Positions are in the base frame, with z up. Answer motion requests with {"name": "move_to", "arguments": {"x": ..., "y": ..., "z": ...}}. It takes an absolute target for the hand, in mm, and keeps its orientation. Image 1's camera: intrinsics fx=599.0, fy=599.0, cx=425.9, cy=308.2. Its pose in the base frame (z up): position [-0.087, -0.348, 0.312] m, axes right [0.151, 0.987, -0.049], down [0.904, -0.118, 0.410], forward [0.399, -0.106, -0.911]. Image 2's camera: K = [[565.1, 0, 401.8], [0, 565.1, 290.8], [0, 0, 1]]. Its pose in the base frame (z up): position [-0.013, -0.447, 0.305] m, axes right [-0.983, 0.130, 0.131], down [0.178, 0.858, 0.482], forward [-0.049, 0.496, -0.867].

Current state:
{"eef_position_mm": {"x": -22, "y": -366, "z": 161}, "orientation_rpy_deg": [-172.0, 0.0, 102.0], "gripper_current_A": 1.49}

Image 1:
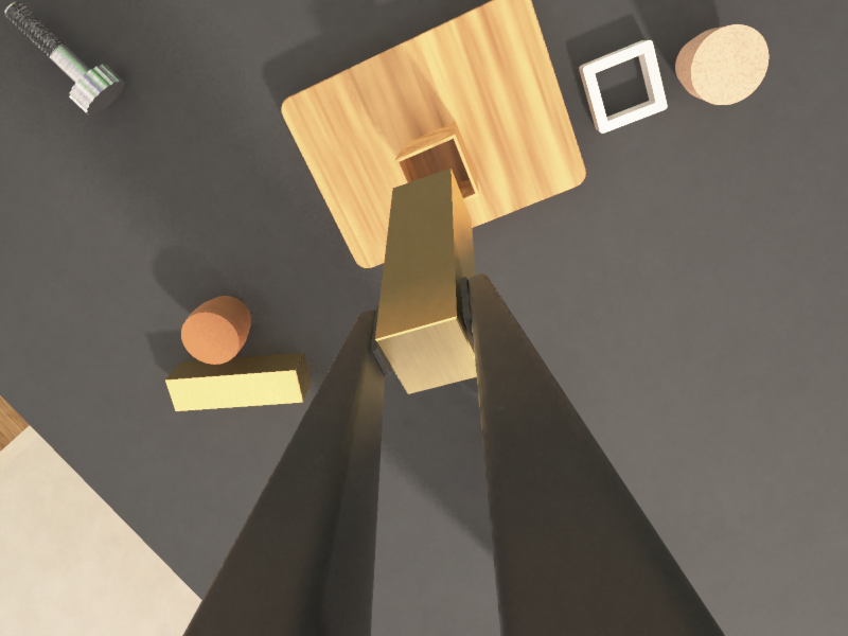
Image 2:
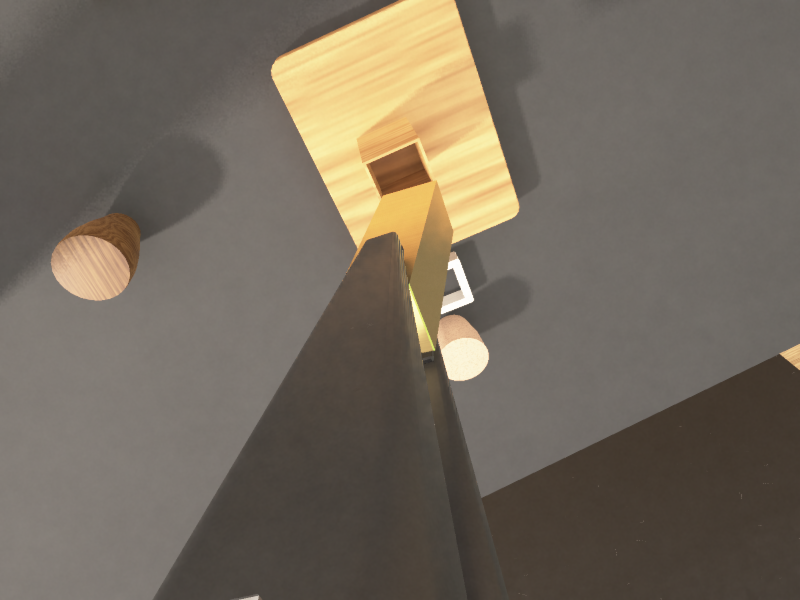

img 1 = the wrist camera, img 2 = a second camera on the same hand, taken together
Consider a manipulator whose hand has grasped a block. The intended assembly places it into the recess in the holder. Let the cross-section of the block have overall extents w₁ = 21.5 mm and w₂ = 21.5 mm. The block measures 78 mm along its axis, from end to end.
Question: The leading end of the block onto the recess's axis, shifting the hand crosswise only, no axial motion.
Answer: {"name": "move_to", "arguments": {"x": -22, "y": -366, "z": 161}}
